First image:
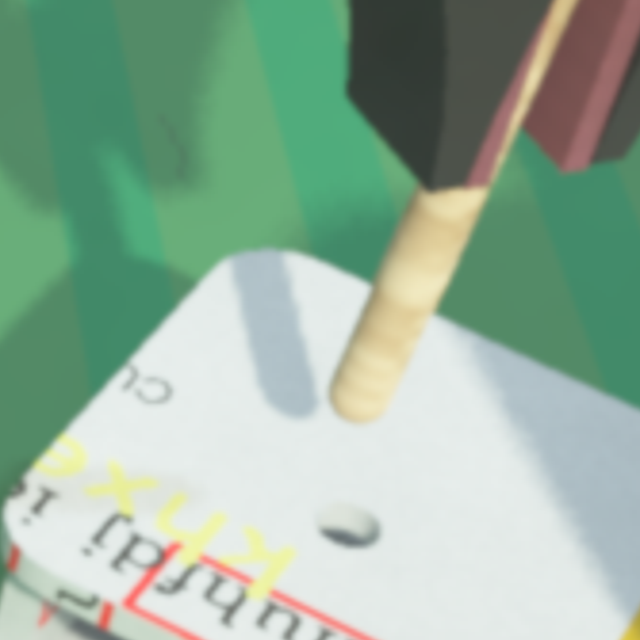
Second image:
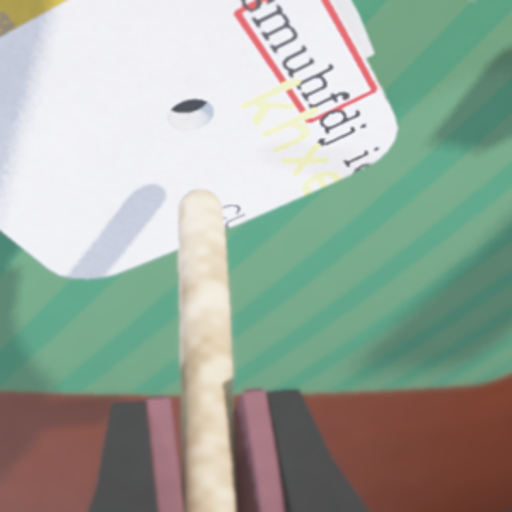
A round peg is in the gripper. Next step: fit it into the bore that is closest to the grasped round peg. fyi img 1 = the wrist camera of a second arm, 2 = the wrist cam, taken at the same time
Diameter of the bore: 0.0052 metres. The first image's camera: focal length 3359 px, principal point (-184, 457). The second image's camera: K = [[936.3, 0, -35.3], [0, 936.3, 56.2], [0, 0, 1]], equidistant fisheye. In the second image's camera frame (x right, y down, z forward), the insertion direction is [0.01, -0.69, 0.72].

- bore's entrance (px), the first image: (347, 525)
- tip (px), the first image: (349, 416)
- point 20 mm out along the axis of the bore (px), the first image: (417, 321)
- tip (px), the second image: (198, 193)
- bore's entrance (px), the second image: (190, 115)
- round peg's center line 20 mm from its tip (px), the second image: (206, 363)
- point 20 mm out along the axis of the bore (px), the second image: (222, 272)
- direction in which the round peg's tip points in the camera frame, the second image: [0.12, -0.68, 0.72]
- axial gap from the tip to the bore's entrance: 8 mm
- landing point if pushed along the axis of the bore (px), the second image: (187, 136)
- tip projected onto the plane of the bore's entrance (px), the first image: (323, 495)

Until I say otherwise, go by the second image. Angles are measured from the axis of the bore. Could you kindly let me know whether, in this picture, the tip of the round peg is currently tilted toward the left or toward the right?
The tip is tilted toward the right.

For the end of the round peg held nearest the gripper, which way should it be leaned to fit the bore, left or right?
right

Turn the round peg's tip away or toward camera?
toward

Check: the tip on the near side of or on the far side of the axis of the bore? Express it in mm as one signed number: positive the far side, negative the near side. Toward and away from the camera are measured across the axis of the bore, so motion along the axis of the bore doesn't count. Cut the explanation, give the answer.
+3

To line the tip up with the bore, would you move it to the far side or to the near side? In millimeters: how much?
3 mm to the near side

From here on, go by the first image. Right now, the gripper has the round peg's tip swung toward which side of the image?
Left

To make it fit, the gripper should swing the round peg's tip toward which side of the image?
Right

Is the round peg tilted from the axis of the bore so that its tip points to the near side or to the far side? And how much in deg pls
4 degrees to the near side

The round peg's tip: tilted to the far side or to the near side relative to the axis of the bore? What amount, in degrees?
4 degrees to the near side
